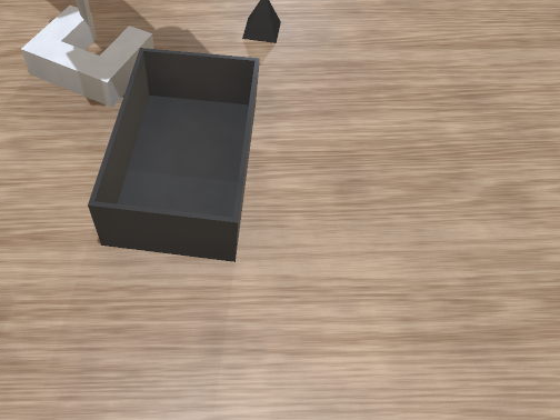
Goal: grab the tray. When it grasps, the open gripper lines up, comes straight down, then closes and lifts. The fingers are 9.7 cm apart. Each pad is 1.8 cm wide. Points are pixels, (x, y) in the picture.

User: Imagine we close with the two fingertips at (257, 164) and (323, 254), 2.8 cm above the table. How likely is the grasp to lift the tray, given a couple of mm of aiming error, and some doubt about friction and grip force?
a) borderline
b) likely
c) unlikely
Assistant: c
